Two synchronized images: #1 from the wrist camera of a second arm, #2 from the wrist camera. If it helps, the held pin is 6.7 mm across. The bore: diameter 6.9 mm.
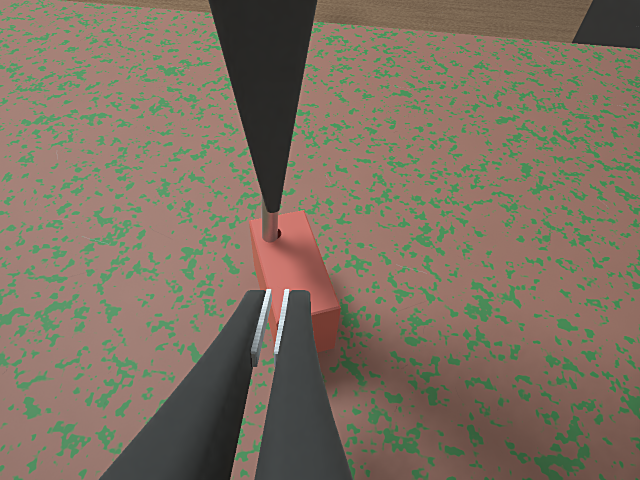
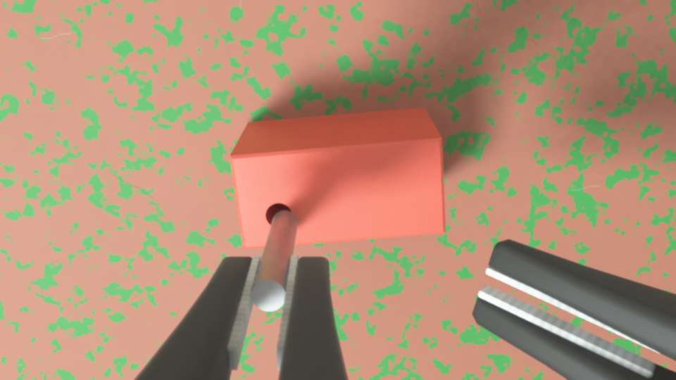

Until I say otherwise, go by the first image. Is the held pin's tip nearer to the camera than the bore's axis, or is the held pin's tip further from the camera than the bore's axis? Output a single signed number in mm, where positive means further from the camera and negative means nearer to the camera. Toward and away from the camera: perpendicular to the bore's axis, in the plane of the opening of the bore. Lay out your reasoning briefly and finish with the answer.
The first image: tip at (269, 236), bore at (273, 233)
The second image: tip at (285, 222), bore at (279, 215)
Let g be the gap along the axis, d the offset away from the first image's camera, and s the offset to the right in the first image
s ≈ -1.7 mm
In the first image it looks -1.1 mm out along the axis: 0.63 g + 0.77 d + 0.01 s = -1.1
In the second image it looks 1.9 mm across the axis (right is positive): -0.99 d - 0.14 s = 1.9
Solving: g = 0.3 mm, d = -1.7 mm
Answer: -1.7
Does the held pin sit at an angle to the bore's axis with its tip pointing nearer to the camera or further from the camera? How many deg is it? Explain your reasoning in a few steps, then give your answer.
If it were straight, the held pin would be seen about 39° from end-on
It's seen about 39° from end-on
Its back end leans 39 - 39 = 0°
Answer: 0°
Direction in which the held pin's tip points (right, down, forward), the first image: [-0.09, 0.63, 0.77]
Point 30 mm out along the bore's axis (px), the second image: (267, 267)
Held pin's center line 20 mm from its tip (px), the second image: (278, 251)
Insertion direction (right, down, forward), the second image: [0.00, -0.32, 0.95]
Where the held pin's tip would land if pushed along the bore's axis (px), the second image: (285, 222)
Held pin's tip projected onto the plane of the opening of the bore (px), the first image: (269, 236)
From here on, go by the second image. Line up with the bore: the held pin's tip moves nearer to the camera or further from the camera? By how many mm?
1.5 mm nearer
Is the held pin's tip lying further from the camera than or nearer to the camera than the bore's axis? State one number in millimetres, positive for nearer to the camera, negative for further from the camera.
-1.5
